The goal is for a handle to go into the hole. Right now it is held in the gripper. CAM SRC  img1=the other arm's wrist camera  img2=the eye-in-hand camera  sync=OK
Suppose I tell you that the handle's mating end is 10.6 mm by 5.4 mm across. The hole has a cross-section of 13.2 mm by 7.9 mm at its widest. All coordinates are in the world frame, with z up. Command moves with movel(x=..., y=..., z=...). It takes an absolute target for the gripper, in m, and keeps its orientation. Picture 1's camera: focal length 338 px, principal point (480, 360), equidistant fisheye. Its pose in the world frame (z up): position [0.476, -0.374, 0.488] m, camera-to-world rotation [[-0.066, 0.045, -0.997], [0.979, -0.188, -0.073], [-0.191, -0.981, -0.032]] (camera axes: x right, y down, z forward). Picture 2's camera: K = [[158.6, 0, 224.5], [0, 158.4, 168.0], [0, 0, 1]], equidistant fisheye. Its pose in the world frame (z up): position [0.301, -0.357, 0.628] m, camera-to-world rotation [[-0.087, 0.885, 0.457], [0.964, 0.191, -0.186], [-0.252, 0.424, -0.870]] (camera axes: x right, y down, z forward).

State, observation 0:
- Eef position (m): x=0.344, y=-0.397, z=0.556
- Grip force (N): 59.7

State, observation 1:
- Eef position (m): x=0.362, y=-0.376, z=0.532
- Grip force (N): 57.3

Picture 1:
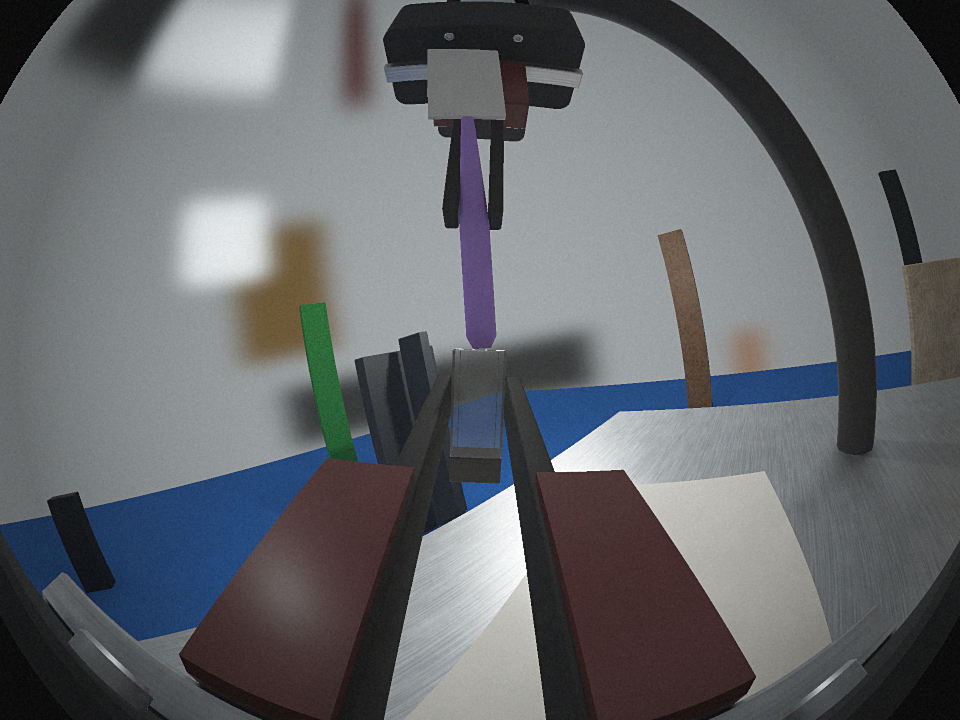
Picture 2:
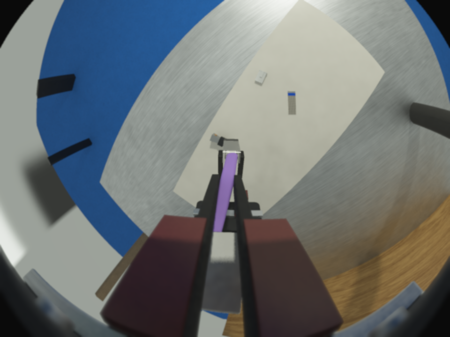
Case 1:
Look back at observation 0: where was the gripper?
x=0.344, y=-0.397, z=0.556
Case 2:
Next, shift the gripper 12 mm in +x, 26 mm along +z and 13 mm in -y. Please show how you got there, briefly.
Now at x=0.362, y=-0.376, z=0.532
Move by x=0.012, y=-0.013, z=0.026
x: 0.362 + 0.012 = 0.374
y: -0.376 - 0.013 = -0.389
z: 0.532 + 0.026 = 0.558
So: movel(x=0.374, y=-0.389, z=0.558)
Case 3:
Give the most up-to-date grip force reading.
57.3 N
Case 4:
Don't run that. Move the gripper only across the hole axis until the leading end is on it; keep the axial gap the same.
movel(x=0.366, y=-0.377, z=0.532)
